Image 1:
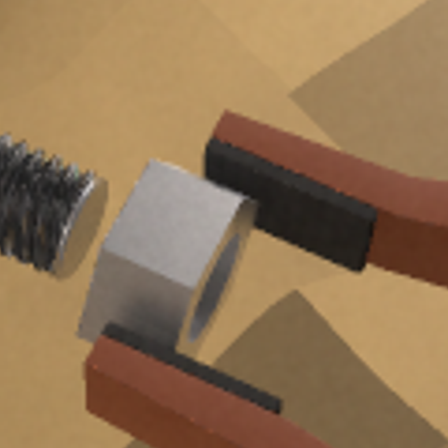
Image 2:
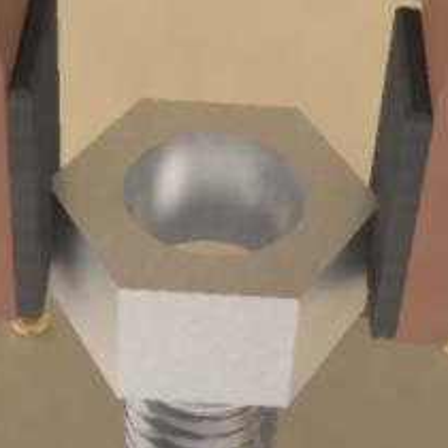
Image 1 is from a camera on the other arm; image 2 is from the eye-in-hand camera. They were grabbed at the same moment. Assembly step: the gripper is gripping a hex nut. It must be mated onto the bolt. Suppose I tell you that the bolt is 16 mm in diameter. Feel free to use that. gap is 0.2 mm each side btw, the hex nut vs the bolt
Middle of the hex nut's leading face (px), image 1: (124, 248)
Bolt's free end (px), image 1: (85, 230)
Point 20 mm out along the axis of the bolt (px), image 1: (216, 289)
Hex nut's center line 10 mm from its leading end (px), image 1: (190, 277)
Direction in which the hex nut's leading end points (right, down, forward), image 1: [-0.90, -0.41, 0.14]
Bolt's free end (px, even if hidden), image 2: (205, 345)
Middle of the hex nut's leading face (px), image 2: (207, 300)
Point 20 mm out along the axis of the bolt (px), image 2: (214, 188)
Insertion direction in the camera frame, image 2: [-0.06, 0.77, 0.64]
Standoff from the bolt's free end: 6.1 mm
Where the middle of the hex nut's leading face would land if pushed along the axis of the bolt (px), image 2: (205, 345)
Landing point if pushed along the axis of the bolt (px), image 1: (85, 230)
